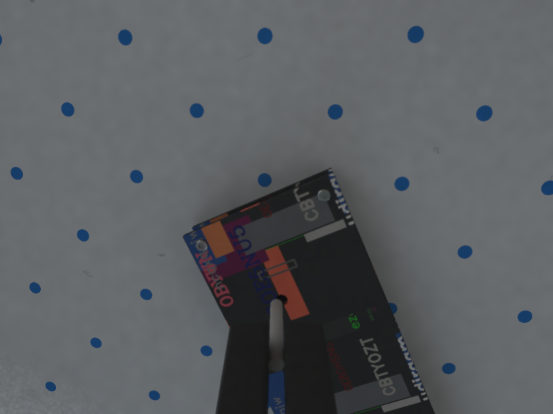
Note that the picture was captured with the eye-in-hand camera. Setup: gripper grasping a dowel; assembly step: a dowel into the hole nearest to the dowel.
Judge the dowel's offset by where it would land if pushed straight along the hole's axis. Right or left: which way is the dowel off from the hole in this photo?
It's off to the left.
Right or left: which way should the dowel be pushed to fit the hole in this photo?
It should be pushed to the right.
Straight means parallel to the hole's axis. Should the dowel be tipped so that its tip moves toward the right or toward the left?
Its tip should move toward the right.
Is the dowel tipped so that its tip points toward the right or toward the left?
Its tip points toward the left.
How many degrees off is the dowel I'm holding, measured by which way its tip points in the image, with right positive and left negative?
-5.8°
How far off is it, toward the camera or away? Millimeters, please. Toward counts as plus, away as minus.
+1.2 mm
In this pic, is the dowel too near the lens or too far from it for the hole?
Too near
